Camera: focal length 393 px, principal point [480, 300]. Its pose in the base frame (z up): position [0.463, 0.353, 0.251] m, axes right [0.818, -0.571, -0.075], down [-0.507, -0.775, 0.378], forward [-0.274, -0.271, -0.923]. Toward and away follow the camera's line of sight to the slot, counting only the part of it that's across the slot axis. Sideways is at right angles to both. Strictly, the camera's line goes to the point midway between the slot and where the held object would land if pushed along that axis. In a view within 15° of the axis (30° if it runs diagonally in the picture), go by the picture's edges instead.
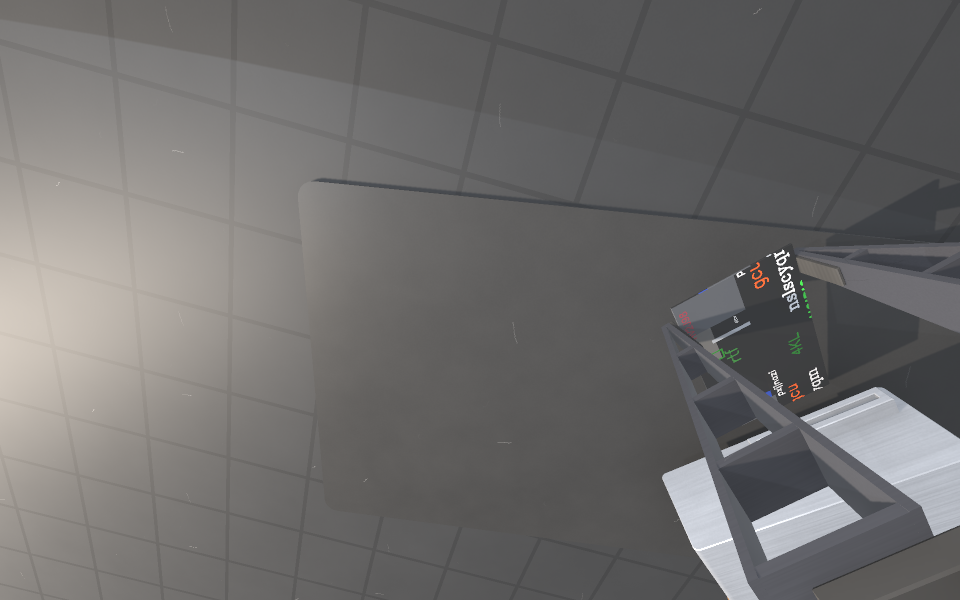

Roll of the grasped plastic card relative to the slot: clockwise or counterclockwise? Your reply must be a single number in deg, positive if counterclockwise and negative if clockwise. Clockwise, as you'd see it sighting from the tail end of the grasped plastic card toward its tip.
6
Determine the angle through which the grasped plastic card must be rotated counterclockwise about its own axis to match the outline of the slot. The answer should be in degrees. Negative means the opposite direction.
-6
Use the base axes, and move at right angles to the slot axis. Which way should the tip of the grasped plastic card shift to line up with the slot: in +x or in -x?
+x
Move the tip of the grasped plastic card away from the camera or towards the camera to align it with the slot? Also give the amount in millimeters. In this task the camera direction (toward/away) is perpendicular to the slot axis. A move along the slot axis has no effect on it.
Towards, 0.9 mm
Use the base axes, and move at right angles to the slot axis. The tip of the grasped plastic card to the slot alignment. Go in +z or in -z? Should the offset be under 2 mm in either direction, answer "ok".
+z
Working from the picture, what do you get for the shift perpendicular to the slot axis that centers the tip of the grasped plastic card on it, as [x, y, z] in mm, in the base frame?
[12.2, 0.0, 4.2]
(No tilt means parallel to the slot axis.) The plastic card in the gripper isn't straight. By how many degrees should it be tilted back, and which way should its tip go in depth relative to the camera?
5°, tip toward the camera
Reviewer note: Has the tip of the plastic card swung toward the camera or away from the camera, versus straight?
The tip has swung 5° away from the camera.
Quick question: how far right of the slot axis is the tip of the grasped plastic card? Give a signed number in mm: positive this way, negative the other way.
-12.8
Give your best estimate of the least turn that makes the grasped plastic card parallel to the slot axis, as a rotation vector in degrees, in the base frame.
[-6, 0, 4]
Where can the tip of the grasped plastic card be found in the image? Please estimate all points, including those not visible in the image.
[776, 408]
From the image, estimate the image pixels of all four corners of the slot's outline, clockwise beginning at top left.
[756, 440], [873, 393], [879, 397], [760, 445]
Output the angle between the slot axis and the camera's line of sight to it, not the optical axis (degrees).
43°
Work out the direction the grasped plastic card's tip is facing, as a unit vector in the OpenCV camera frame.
[0.52, 0.76, 0.38]
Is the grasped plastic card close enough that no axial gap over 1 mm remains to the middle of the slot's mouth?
No
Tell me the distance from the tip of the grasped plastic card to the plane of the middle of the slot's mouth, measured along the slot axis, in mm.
11.9 mm
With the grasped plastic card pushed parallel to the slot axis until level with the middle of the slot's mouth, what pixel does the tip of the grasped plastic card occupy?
[784, 424]
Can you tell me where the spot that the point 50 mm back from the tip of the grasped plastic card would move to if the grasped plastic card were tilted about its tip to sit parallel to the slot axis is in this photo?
[737, 335]
